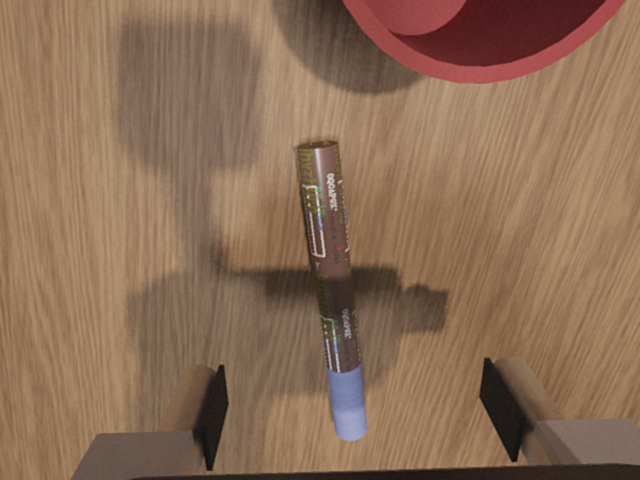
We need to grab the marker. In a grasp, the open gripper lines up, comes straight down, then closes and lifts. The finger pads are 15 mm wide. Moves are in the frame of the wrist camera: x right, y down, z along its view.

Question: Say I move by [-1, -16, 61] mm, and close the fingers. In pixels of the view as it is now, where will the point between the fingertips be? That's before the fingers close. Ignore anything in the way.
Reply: [341, 298]

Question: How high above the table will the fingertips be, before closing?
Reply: 8 mm

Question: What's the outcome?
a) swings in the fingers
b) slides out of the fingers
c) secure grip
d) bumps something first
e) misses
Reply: c
